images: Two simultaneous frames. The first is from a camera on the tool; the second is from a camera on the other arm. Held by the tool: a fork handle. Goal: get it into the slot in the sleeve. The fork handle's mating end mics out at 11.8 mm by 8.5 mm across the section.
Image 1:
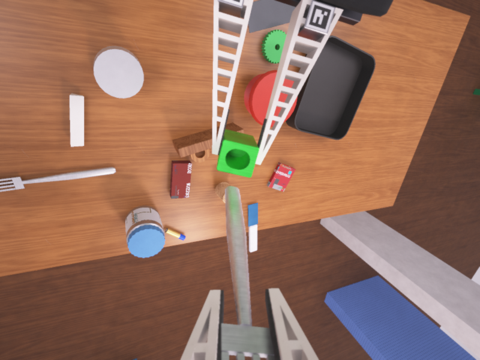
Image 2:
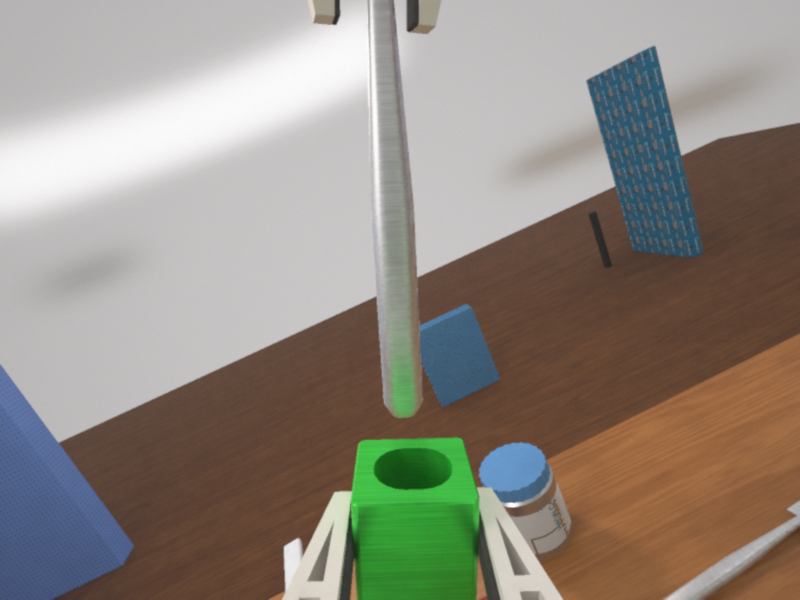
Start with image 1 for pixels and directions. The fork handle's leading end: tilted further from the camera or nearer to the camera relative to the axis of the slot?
Nearer
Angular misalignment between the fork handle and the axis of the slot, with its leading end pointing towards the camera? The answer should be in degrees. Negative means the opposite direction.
2
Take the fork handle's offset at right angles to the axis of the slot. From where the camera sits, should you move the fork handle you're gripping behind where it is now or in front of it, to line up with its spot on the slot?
In front
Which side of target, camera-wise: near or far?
Far.
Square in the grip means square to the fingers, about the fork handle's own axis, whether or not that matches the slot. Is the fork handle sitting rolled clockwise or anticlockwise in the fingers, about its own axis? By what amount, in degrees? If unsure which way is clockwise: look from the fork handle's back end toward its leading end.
13° clockwise
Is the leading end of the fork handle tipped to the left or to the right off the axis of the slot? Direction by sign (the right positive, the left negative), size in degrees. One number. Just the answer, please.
-1
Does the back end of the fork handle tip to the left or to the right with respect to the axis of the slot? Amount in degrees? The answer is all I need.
1° right
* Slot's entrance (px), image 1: (237, 159)
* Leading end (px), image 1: (231, 189)
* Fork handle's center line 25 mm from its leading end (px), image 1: (233, 203)
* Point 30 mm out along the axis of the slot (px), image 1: (239, 172)
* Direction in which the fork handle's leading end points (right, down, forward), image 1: [-0.07, -0.40, 0.91]
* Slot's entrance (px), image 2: (412, 467)
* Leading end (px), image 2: (404, 413)
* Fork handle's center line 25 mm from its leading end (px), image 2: (399, 335)
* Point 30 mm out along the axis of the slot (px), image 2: (411, 354)
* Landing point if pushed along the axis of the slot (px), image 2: (404, 415)
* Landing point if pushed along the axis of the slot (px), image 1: (231, 188)
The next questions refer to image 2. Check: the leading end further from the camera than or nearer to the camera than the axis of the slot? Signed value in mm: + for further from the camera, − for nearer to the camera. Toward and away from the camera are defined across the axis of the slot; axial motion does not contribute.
25.3
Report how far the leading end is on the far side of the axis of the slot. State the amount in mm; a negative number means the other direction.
25.3
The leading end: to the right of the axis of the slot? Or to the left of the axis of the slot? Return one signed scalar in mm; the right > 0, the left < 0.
-2.1
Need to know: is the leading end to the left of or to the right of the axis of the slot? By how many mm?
2.1 mm left
